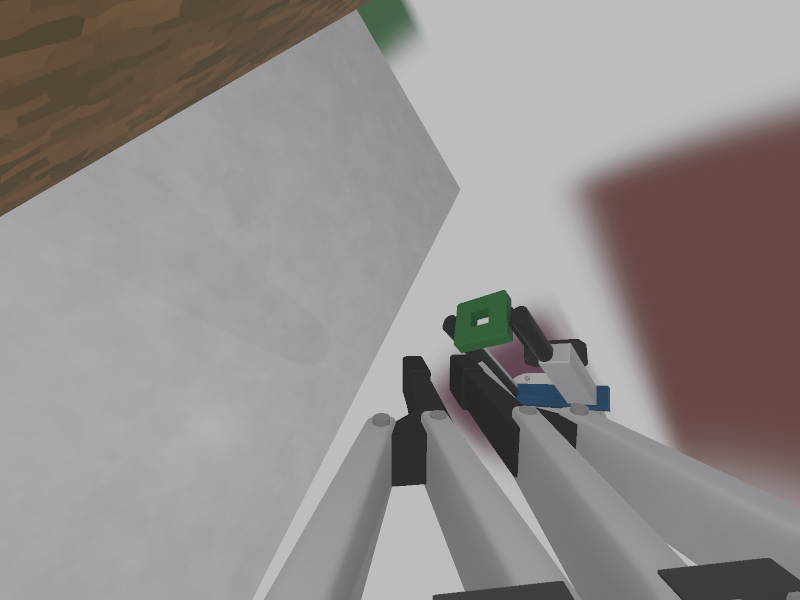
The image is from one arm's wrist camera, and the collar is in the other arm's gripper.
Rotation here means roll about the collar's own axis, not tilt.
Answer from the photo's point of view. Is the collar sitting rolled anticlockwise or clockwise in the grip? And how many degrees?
10.6° anticlockwise

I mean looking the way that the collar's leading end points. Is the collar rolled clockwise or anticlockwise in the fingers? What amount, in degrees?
10.6° clockwise

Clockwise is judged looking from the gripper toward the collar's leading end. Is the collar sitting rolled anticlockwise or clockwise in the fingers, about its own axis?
clockwise

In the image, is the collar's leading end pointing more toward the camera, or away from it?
toward

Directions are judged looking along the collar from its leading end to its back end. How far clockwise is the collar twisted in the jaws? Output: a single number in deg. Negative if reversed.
-10.6
